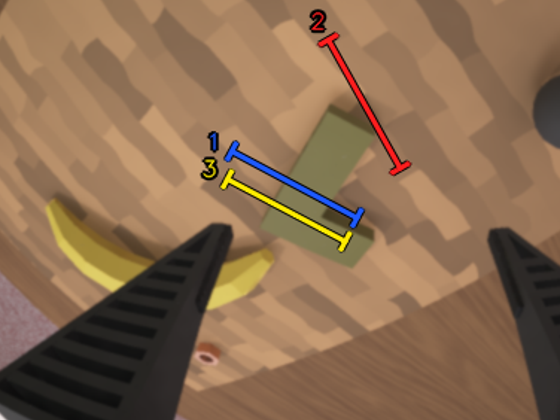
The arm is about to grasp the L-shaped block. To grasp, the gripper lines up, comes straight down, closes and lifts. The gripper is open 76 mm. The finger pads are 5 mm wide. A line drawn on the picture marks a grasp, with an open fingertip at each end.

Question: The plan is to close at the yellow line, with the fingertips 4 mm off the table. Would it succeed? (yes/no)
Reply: no
